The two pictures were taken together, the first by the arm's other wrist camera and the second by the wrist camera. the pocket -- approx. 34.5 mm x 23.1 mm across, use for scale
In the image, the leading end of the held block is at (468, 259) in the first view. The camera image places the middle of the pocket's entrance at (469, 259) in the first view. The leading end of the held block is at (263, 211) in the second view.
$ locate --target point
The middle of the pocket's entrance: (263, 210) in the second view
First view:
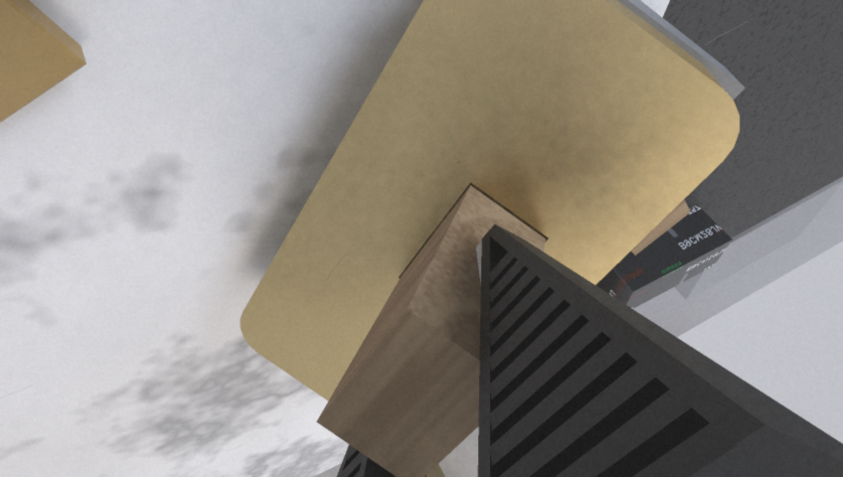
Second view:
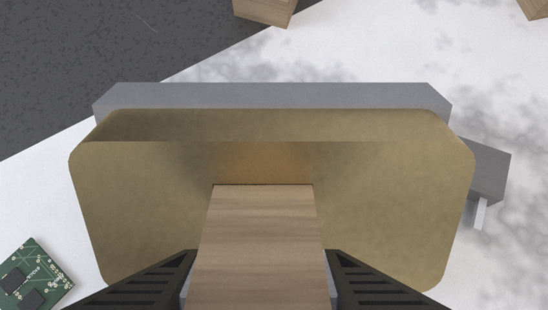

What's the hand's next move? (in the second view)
It's lined up and straight, so push it straight in.
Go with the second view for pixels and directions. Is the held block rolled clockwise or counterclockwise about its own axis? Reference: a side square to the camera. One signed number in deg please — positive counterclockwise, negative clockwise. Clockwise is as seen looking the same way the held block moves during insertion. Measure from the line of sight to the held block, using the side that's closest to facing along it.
3
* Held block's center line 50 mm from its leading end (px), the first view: (416, 390)
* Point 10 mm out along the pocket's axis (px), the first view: (461, 278)
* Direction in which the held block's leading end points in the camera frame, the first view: [0.26, -0.44, 0.86]
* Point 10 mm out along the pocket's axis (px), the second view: (262, 229)
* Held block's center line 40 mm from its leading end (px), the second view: (260, 303)
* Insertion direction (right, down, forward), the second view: [0.00, -0.48, 0.88]
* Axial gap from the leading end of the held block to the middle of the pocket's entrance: 0.2 mm
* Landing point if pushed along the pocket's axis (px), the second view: (263, 210)
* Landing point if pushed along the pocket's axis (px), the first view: (469, 259)
